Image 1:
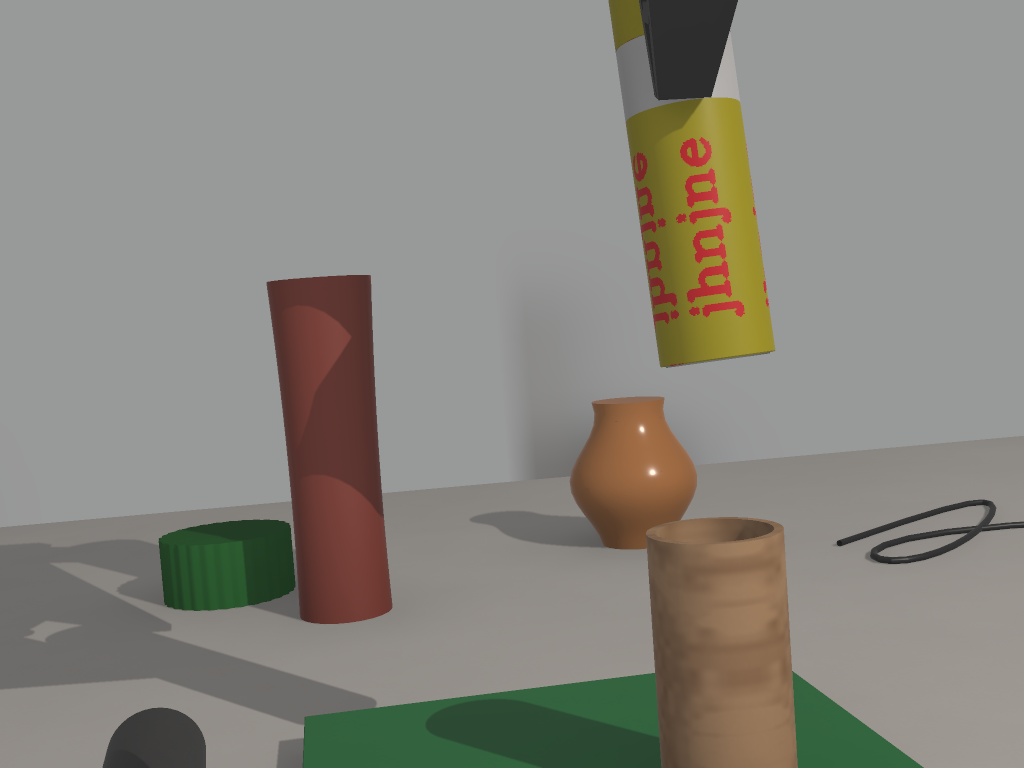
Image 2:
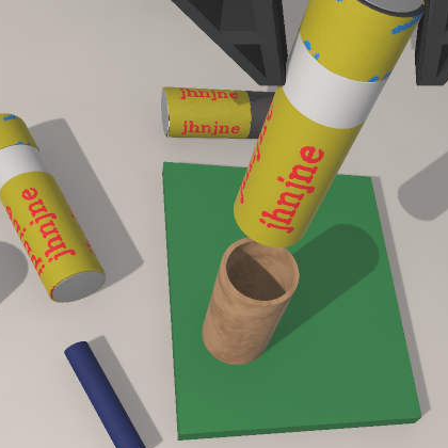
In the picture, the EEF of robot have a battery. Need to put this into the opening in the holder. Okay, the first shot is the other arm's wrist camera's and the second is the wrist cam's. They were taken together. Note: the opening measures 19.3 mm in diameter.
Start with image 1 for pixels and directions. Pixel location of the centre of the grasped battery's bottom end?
(717, 360)

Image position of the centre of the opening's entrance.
(714, 530)

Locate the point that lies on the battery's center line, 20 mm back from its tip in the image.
(699, 236)

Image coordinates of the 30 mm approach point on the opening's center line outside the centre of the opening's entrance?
(702, 347)

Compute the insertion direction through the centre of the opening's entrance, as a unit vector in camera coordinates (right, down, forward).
[0.07, 1.00, 0.06]

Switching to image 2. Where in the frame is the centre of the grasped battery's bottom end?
(270, 217)

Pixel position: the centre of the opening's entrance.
(260, 270)

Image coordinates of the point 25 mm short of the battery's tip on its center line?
(302, 145)

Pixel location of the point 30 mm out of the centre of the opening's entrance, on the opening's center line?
(284, 208)

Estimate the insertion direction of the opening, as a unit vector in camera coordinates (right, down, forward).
[-0.31, 0.43, 0.85]

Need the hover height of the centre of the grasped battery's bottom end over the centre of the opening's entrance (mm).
27.8 mm

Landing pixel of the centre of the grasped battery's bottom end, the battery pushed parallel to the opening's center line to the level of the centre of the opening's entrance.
(249, 274)

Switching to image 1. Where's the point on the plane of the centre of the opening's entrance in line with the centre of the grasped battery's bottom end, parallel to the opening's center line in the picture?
(728, 532)

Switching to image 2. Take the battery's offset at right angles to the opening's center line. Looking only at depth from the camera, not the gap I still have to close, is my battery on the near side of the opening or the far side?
It's on the near side.

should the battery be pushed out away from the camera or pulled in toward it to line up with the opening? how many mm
pushed out away from the camera, 2.4 mm

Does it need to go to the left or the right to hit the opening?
right

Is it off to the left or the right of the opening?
left

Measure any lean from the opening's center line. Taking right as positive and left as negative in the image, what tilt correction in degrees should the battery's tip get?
3°

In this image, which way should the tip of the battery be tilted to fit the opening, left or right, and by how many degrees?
Right, 3 degrees

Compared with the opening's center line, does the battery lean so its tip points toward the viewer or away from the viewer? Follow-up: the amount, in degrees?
toward, 5 deg

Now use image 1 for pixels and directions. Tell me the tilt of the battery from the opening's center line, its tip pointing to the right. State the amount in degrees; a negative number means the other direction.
4

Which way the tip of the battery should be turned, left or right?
It should be turned to the left.

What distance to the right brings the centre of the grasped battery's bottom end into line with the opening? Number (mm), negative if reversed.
-2.2
